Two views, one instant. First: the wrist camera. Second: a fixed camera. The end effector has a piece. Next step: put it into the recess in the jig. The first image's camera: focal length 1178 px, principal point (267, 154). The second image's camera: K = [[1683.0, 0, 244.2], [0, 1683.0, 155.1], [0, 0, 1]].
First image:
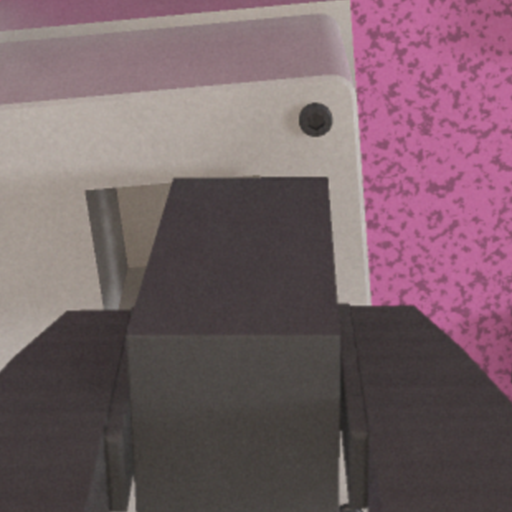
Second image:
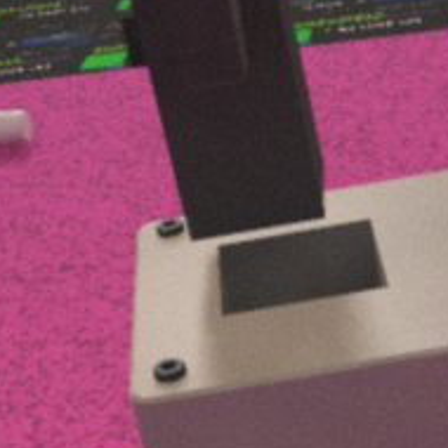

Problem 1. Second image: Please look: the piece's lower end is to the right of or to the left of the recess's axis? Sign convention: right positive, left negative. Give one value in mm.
-4.0
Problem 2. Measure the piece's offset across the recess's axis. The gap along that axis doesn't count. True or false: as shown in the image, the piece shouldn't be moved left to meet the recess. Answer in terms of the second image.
True
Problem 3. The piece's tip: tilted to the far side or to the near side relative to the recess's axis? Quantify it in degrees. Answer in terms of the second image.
Far side, 1.3°
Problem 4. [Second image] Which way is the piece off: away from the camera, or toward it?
away
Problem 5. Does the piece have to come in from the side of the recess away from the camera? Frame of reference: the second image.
Yes
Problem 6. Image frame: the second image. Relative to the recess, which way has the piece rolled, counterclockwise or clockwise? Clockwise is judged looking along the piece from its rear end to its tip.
Clockwise
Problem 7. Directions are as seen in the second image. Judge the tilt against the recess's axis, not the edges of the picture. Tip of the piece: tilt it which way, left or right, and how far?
2.2° to the left
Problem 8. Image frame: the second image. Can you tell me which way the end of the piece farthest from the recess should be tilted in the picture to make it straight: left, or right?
Right
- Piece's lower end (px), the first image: (252, 248)
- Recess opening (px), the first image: (182, 262)
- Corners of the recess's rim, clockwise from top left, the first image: (84, 190), (259, 174), (275, 330), (109, 345)
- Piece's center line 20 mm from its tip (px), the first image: (245, 317)
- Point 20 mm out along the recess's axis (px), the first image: (171, 334)
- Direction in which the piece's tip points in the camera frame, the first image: [0.02, -0.31, 0.95]
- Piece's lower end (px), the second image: (259, 201)
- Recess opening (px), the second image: (299, 265)
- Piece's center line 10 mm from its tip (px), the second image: (245, 140)
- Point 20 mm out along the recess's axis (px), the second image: (276, 137)
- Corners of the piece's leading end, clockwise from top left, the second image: (198, 184), (323, 162), (325, 219), (191, 242)
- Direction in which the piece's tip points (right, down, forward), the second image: [0.21, 0.90, 0.39]
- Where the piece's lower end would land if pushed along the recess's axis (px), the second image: (266, 241)
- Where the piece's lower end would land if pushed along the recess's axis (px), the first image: (252, 227)
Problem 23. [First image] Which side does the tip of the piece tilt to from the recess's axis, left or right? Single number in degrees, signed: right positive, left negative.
1.7
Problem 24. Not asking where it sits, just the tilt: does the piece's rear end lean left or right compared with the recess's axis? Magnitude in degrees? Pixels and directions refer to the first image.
Left, 1.7°
